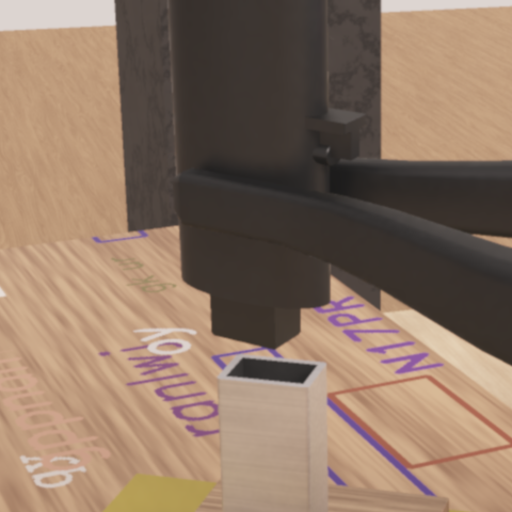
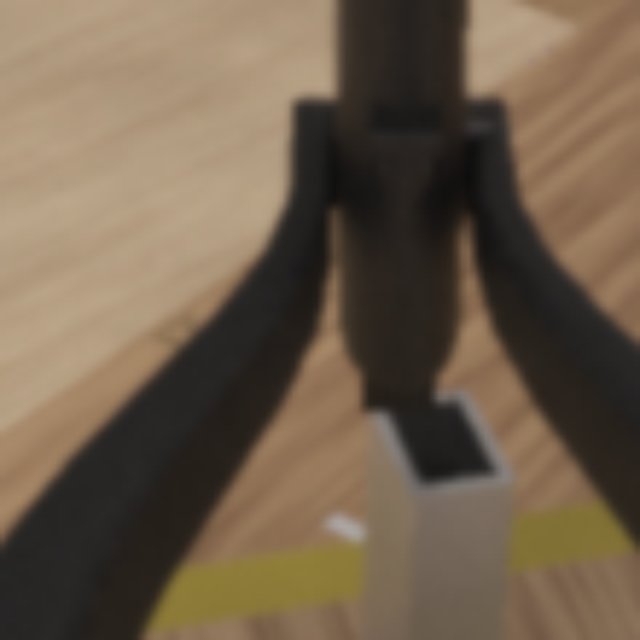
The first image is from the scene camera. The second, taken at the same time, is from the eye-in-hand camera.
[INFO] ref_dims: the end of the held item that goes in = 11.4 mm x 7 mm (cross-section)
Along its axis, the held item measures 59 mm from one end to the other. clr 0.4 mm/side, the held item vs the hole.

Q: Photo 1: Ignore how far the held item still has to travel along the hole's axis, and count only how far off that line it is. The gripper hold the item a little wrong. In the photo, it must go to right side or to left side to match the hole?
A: Right side

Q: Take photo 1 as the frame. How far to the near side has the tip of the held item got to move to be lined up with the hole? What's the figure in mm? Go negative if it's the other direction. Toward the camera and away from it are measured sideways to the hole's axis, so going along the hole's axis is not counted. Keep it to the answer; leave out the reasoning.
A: -3.8

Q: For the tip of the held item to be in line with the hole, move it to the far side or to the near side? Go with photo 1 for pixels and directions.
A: far side
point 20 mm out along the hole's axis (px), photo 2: [451, 263]
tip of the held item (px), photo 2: [397, 377]
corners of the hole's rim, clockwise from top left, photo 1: [242, 357], [317, 364], [303, 384], [225, 376]
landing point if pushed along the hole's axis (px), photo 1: [257, 380]

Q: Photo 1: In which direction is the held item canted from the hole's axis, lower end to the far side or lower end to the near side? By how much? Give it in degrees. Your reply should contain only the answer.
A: 2 degrees to the far side
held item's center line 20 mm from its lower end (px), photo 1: [252, 208]
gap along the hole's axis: 7.4 mm
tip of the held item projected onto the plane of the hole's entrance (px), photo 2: [394, 441]
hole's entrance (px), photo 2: [440, 441]
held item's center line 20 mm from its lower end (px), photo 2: [400, 195]
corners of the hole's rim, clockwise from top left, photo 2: [383, 409], [459, 398], [500, 474], [420, 487]
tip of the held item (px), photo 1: [256, 335]
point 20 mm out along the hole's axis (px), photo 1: [269, 247]

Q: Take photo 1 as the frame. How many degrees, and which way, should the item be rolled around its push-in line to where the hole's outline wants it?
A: 15° counterclockwise.

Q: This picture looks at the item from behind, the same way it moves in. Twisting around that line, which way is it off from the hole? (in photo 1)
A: Clockwise.
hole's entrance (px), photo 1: [272, 370]

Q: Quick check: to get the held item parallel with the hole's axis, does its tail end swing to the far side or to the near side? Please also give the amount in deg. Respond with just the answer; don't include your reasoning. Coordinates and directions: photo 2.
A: 1 degree to the far side
